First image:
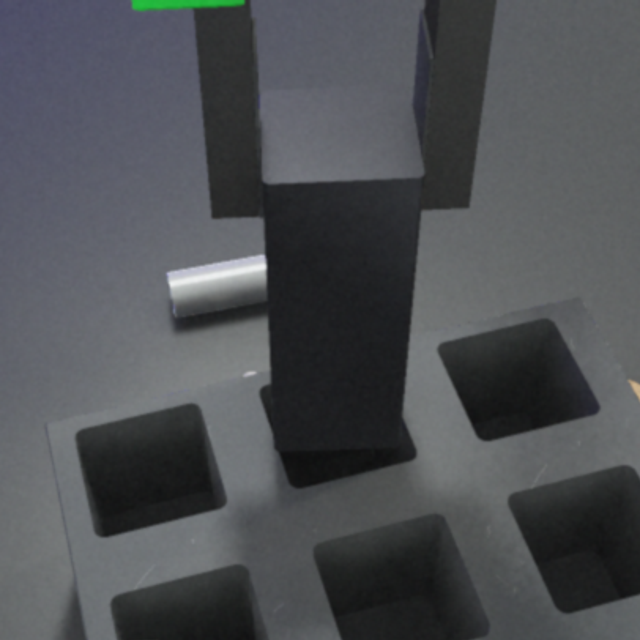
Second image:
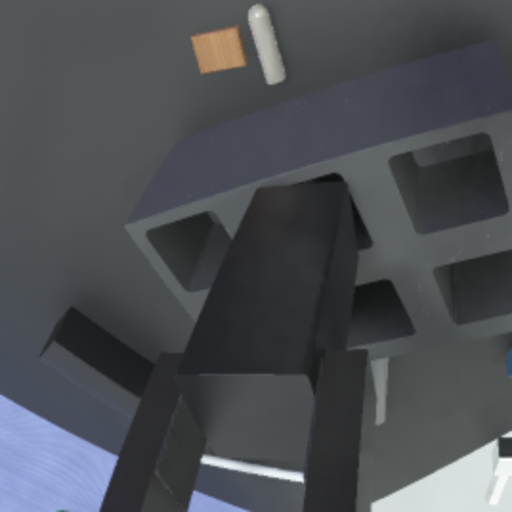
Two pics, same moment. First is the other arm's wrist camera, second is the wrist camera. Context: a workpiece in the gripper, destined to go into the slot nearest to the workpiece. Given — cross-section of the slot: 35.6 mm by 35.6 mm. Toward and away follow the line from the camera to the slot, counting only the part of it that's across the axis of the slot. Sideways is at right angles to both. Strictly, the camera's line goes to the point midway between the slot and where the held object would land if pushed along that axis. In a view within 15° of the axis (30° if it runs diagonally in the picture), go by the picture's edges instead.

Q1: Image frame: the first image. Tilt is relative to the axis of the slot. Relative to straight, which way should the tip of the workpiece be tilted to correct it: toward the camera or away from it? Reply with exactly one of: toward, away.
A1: away

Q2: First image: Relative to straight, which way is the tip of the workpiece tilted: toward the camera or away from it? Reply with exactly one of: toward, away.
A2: toward

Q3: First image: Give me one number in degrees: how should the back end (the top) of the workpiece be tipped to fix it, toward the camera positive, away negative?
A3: +5°

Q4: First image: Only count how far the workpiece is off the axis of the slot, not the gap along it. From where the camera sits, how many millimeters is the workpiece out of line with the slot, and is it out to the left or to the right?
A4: 1 mm, to the left

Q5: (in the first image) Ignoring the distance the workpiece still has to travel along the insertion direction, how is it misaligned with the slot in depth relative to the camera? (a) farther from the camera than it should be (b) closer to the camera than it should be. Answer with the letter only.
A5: a

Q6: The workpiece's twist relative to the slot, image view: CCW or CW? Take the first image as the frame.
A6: CW
